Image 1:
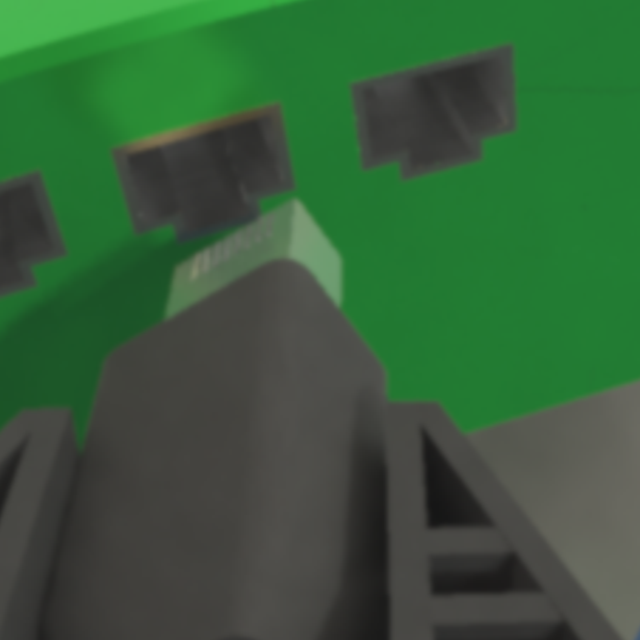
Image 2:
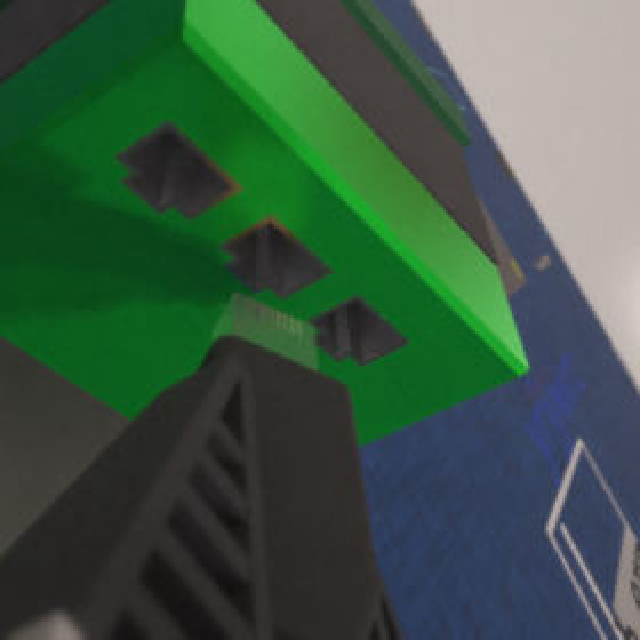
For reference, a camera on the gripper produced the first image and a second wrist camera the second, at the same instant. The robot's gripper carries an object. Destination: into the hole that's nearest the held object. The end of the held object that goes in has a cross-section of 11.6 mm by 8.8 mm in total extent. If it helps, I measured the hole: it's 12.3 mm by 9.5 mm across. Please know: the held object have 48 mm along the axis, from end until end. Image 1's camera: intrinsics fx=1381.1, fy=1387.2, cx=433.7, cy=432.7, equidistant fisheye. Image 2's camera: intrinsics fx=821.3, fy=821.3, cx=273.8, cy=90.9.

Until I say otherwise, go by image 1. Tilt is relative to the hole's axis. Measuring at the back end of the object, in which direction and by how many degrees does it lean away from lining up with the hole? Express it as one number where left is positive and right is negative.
+14°
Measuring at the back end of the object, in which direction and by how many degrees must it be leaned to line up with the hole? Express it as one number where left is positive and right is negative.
-14°
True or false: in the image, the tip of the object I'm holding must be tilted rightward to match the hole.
False
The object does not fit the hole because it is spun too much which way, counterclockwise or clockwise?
counterclockwise
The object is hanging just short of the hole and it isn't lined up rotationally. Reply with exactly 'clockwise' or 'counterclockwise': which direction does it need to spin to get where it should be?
clockwise
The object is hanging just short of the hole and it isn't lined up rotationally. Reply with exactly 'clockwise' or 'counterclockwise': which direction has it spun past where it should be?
counterclockwise
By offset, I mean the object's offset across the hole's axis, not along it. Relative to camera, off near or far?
Far
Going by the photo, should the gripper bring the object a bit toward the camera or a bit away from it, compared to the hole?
A bit toward the camera, 4.2 mm.
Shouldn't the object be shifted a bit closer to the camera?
Yes
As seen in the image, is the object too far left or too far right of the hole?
Too far right
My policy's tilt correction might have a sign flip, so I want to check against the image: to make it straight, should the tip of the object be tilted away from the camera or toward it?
The tip should be tilted toward the camera.
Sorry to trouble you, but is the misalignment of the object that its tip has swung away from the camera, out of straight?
Yes
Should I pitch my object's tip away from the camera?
No.
